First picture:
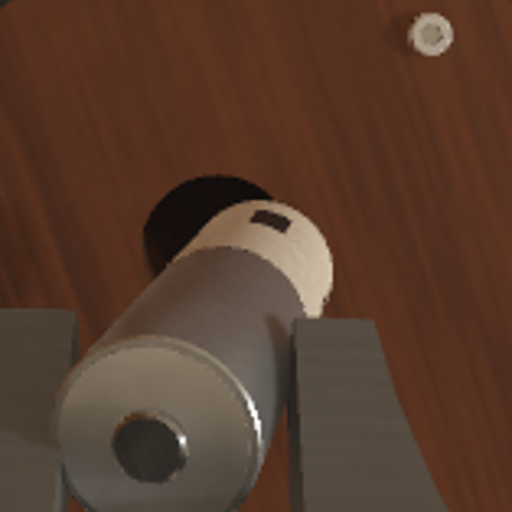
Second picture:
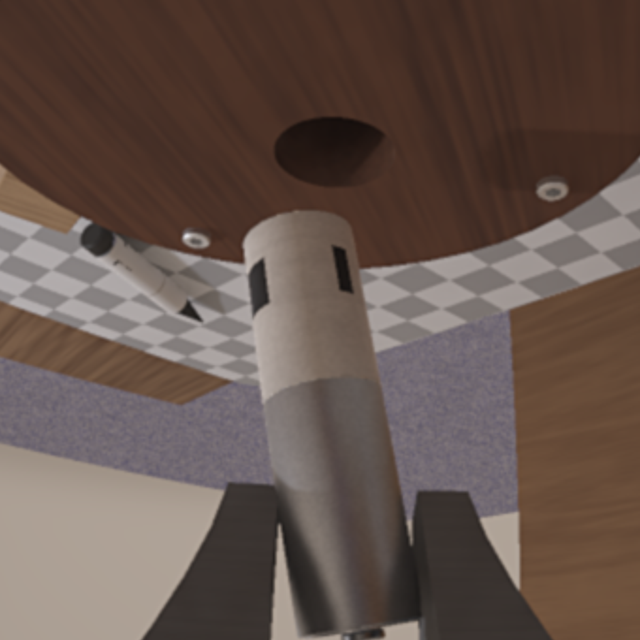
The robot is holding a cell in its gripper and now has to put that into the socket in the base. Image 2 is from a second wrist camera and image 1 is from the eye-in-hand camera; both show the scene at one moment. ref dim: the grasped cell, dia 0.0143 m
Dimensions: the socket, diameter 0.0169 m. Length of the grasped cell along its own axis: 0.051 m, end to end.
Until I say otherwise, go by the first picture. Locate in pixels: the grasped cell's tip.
[262, 270]
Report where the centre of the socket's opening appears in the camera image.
[217, 251]
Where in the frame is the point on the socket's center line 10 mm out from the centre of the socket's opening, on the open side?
[218, 271]
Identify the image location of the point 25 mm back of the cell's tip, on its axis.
[218, 338]
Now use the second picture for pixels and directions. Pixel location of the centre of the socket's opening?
[334, 154]
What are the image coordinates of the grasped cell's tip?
[297, 237]
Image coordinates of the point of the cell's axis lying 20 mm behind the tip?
[320, 380]
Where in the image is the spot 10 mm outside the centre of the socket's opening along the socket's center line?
[331, 215]
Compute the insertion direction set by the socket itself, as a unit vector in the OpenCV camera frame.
[0.02, -0.90, 0.43]
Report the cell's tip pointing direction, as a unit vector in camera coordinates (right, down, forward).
[-0.17, -0.89, 0.42]
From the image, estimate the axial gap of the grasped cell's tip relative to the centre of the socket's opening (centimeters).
1.31
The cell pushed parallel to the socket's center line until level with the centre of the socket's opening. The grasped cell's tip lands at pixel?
[303, 156]
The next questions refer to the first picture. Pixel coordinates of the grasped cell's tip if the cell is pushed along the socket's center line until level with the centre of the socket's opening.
[256, 244]
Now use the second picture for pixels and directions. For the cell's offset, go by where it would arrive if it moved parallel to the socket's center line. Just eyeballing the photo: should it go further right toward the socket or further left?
It should go further right.
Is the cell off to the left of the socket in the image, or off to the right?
It's off to the left.
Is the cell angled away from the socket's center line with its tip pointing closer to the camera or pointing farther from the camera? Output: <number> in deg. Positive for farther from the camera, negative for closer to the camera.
1
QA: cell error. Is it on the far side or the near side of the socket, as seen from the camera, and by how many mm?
Far side, 1.0 mm
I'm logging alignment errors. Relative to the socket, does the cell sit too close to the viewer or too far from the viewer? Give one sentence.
It sits too far from the viewer.
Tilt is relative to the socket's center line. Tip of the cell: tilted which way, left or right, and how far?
11° to the left
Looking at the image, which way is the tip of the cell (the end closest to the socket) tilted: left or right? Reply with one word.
left
